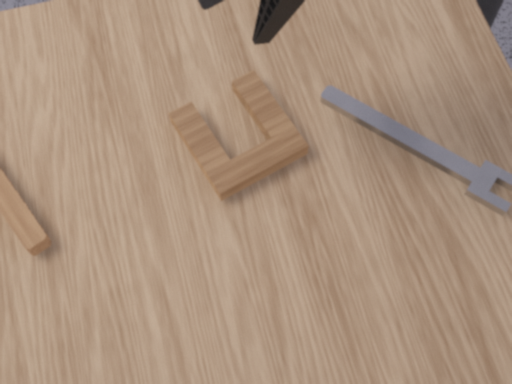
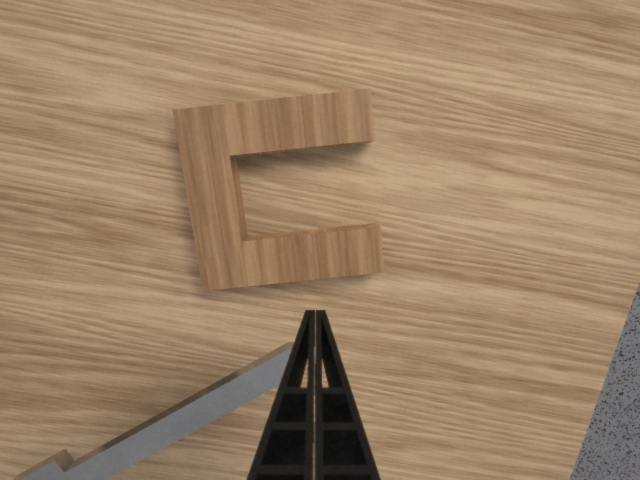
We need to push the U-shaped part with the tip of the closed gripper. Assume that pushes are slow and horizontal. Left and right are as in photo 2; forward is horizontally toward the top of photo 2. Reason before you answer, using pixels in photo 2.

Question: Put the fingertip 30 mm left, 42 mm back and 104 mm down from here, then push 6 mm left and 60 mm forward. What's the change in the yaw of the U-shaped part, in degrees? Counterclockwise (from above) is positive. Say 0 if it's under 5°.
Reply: Center of mass: [271, 194]
Path: [265, 321] to [251, 221]
Looking along the push, its line passes 13 mm left of the center of mass.
Pushing on the left turns it clockwise.
Answer: -12
